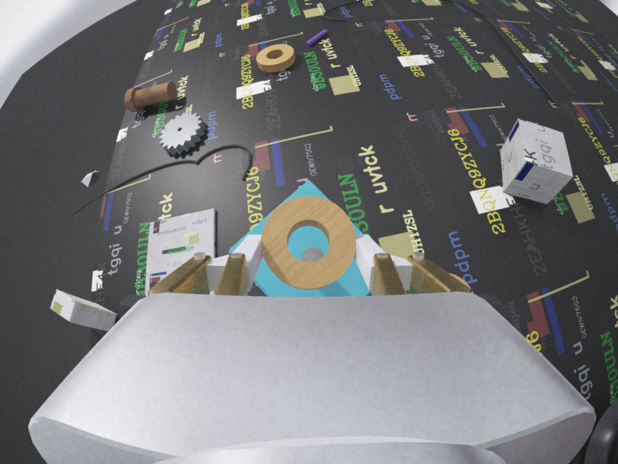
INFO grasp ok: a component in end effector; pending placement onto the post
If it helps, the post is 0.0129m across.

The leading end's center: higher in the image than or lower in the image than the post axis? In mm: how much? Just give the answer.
higher, 5.4 mm

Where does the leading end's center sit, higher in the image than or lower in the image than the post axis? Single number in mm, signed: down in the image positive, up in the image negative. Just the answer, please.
-5.4

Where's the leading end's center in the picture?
[308, 245]

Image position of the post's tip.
[313, 258]

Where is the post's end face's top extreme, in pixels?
[313, 247]

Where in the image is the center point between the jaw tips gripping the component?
[308, 244]

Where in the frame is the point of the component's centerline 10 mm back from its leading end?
[308, 241]

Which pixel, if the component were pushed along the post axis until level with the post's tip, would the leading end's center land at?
[308, 249]

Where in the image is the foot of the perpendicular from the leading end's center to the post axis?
[313, 255]
